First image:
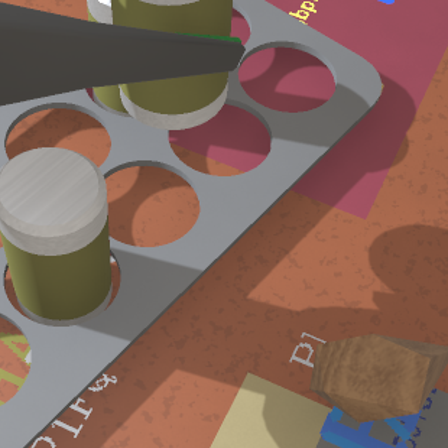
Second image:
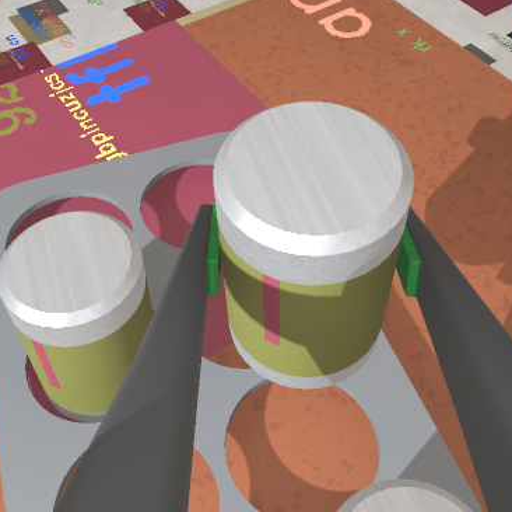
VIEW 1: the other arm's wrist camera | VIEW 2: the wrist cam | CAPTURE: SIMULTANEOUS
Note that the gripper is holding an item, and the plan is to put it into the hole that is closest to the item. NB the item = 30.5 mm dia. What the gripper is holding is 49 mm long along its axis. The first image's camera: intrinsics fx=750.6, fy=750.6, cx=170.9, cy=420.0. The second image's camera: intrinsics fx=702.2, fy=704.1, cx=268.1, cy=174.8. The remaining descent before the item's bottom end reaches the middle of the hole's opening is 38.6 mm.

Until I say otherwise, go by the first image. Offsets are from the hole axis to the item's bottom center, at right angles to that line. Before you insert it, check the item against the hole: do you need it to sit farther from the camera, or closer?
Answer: Closer

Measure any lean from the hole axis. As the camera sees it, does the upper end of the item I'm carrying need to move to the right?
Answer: Yes

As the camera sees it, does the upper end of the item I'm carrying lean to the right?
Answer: No

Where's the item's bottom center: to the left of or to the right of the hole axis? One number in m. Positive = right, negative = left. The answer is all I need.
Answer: 0.007
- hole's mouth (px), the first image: (145, 202)
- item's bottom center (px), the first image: (173, 95)
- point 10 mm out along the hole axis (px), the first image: (146, 181)
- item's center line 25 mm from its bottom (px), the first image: (172, 16)
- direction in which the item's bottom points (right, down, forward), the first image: [0.02, 0.42, 0.91]
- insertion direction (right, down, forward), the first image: [-0.04, 0.42, 0.91]
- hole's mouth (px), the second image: (302, 443)
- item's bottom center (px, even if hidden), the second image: (304, 321)
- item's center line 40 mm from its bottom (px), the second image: (311, 200)
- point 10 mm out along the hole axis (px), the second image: (304, 425)
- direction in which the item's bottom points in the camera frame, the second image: [0.01, 0.64, 0.77]
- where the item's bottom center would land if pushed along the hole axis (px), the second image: (295, 404)
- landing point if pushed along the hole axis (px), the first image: (168, 189)

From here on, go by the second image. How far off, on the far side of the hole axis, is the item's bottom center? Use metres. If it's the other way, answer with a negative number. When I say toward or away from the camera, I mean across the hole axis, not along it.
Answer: 0.009
